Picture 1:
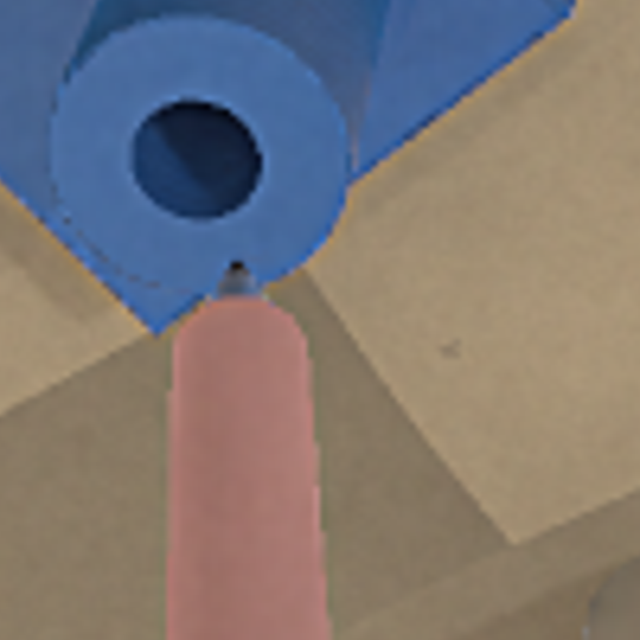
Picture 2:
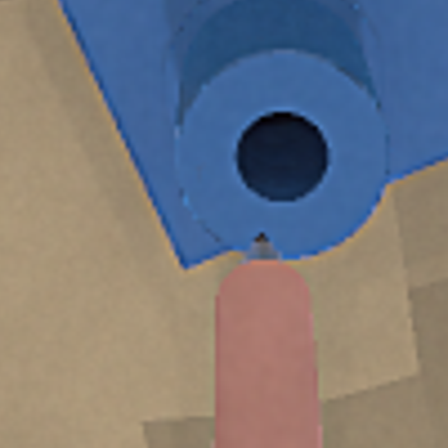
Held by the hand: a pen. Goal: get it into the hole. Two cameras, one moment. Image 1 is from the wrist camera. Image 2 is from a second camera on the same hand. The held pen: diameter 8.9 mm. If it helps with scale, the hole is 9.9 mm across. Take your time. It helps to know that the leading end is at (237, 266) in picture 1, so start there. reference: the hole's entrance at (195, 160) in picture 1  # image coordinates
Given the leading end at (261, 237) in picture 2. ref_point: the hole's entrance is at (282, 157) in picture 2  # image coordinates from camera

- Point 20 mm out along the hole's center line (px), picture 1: (153, 287)
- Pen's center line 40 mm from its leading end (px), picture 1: (245, 563)
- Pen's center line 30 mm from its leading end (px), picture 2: (266, 386)
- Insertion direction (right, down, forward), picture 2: [0.00, -0.20, 0.98]
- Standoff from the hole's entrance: 15 mm
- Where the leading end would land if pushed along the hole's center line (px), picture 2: (259, 198)
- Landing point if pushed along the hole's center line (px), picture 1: (263, 174)
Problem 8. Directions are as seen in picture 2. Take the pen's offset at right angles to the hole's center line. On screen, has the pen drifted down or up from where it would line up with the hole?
Down
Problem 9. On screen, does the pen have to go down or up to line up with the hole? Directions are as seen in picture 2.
Up
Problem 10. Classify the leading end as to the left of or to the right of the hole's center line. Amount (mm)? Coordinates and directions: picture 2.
Left, 2 mm
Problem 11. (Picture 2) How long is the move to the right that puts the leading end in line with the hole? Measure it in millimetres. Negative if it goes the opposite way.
2
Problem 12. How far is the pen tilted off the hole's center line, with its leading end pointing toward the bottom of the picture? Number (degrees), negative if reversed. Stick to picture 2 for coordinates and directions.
-8.7
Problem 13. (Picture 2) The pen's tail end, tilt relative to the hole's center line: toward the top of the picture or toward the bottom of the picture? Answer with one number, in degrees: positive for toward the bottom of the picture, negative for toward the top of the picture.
8.7
